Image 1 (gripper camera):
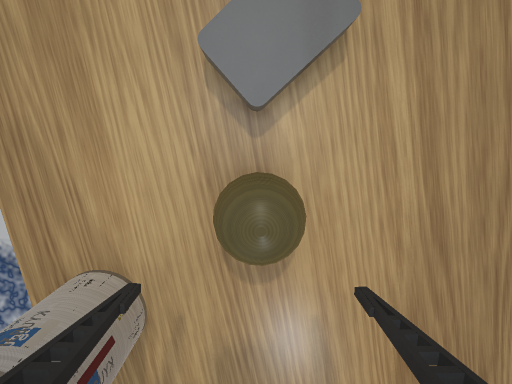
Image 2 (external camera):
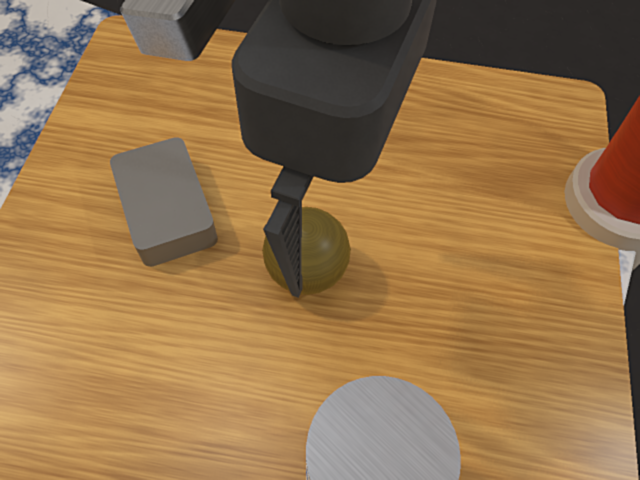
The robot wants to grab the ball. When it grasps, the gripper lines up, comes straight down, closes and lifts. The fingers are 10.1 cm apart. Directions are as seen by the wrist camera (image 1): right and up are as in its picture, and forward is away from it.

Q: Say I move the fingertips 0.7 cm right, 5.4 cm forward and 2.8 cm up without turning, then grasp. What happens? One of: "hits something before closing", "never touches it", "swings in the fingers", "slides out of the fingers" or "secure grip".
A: secure grip

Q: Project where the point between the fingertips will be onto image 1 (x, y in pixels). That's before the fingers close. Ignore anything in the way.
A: (261, 219)

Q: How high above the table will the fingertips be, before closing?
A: 3.8 cm

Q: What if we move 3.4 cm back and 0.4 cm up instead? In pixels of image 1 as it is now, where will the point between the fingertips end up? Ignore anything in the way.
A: (245, 311)

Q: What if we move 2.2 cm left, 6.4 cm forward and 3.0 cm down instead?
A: (219, 301)
